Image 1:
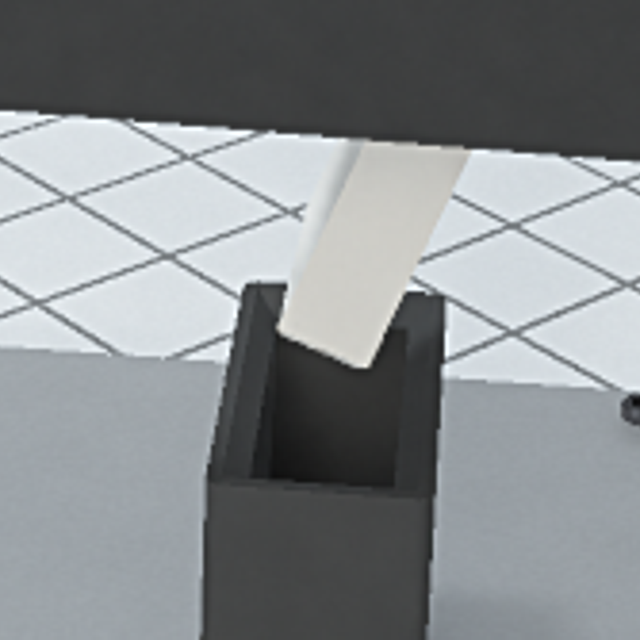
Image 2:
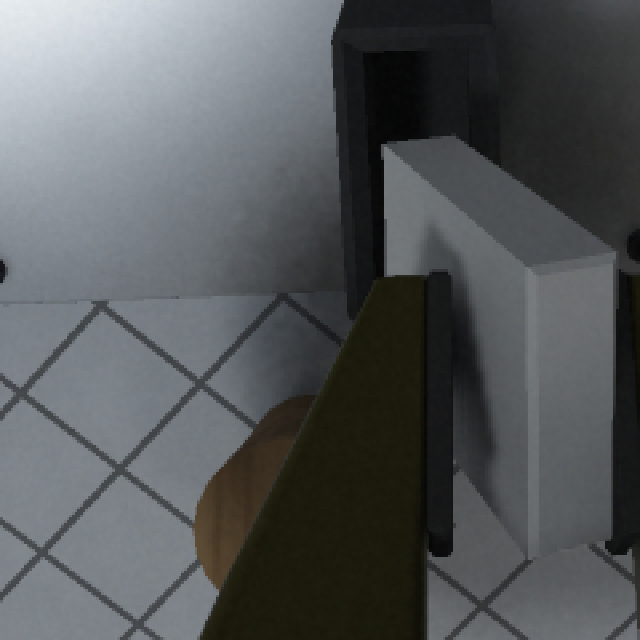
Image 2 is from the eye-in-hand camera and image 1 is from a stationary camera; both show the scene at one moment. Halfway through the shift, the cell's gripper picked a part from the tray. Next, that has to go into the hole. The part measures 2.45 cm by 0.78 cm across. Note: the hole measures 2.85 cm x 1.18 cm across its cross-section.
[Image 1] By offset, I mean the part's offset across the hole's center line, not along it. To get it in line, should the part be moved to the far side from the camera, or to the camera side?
To the far side from the camera, 4 mm.

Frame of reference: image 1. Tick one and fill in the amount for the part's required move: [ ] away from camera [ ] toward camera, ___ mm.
Away from camera, 4 mm

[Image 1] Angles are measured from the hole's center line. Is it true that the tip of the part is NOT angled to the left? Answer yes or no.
no

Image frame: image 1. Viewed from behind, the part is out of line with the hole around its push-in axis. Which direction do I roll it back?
Counterclockwise

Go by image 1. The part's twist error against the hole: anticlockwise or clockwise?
The twist error is clockwise.

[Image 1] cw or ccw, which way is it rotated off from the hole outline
cw
